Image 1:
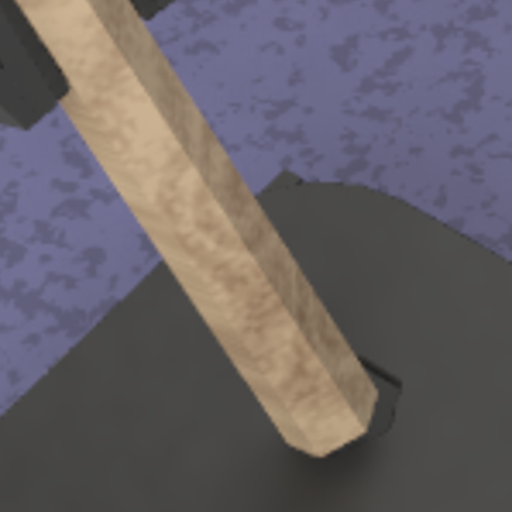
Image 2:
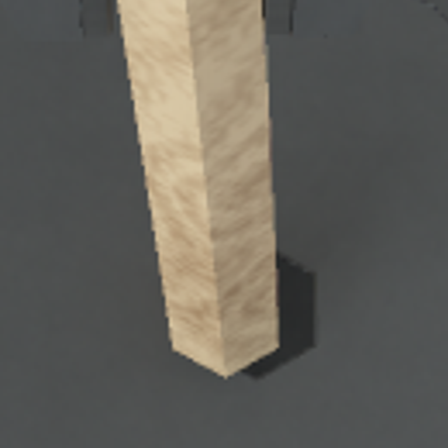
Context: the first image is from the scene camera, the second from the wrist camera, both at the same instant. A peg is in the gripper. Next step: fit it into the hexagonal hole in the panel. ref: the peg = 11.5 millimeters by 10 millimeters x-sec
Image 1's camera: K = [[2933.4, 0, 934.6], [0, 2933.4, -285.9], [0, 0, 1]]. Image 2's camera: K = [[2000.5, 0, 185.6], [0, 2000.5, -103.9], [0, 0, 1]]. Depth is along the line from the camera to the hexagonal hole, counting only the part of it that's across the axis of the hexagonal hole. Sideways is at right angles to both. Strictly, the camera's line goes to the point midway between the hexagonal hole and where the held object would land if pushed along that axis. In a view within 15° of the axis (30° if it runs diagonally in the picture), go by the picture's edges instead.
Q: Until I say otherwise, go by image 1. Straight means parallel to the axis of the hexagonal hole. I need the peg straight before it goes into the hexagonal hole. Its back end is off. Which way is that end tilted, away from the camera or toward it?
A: Away from the camera.
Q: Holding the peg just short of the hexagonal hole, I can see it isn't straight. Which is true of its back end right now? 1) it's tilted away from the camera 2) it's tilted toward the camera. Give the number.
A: 1
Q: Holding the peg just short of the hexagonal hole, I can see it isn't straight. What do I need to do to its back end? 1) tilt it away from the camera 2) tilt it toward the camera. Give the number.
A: 2
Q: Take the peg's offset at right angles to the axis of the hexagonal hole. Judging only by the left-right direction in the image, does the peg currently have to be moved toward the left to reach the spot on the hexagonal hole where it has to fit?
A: No
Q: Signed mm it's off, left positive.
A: 1.9 mm
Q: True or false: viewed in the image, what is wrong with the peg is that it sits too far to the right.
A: False
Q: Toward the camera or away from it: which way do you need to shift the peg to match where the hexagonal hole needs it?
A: Away
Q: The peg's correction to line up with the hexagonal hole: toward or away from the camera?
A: Away
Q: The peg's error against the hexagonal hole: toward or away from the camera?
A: Toward
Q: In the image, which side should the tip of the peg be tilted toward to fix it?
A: Left
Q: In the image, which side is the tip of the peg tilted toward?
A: Right
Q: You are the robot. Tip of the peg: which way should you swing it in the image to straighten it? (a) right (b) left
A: b
